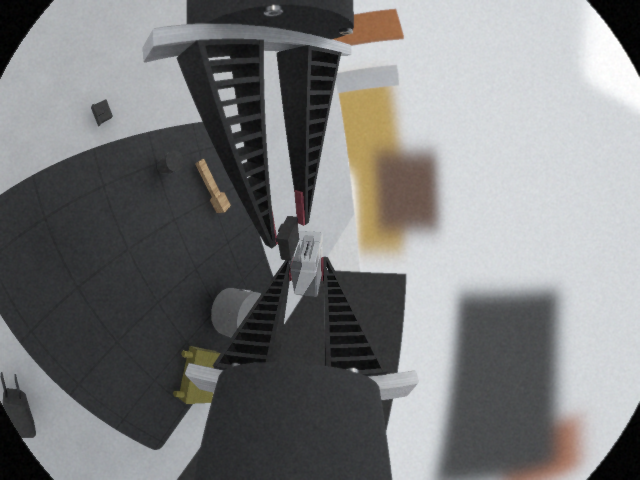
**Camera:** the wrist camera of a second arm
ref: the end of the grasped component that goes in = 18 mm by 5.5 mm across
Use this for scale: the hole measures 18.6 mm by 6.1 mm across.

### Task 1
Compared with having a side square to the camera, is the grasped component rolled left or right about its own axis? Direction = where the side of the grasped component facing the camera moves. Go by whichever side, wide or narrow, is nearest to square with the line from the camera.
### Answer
Left

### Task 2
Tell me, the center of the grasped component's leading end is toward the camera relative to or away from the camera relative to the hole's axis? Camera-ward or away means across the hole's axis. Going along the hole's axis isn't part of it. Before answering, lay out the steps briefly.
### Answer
Leading end at [290, 248], hole at [306, 244]
Gap along the axis ≈ 7.3 mm
Pushed straight in, it lands at [292, 259]
Its miss has a component of 12.6 px toward the camera
Scale that way ≈ 1.16 px/mm
Offset = 12.6 / 1.16 = 10.9 mm
Final answer: Toward

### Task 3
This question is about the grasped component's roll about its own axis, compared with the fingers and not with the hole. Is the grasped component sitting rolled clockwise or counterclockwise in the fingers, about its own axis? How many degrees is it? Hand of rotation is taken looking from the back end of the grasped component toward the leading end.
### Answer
Counterclockwise, 29°
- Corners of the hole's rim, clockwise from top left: [304, 235], [314, 235], [308, 255], [297, 255]
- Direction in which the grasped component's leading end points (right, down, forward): [0.02, 0.79, 0.62]
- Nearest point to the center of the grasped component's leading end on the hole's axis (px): [305, 234]
